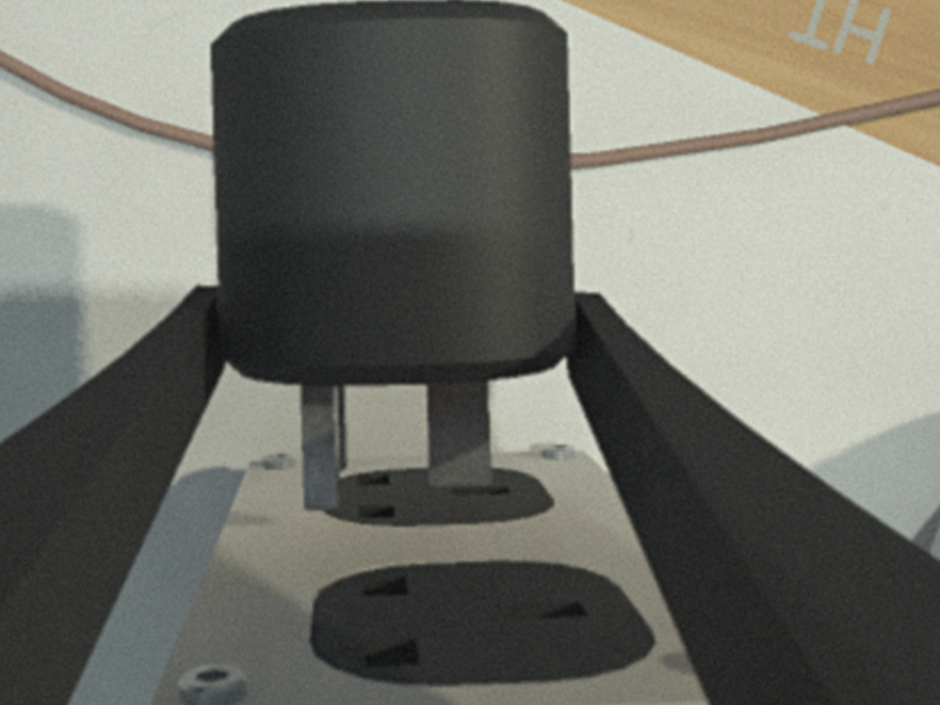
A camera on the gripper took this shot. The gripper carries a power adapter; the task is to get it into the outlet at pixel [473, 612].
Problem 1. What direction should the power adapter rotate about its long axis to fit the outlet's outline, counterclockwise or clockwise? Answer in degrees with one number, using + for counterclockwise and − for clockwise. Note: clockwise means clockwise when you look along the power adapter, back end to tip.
3

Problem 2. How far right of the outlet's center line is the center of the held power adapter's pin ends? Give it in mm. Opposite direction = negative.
-8.1

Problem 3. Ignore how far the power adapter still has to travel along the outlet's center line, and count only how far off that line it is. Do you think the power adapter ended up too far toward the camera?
No

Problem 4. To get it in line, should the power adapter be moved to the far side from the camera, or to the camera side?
To the camera side, 22.5 mm.

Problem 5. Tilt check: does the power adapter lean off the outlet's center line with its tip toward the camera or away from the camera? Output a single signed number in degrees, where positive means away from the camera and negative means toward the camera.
0

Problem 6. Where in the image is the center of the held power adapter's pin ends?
(401, 483)

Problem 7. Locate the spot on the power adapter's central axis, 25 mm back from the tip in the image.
(395, 290)

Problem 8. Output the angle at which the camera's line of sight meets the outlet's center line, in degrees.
72

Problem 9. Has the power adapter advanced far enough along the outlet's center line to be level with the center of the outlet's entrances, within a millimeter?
No

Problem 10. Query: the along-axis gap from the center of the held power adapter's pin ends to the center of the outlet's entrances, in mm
9.5

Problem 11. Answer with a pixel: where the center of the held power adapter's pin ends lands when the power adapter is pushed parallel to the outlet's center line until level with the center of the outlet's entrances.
(403, 556)

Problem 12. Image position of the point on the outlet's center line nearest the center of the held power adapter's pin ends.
(471, 527)
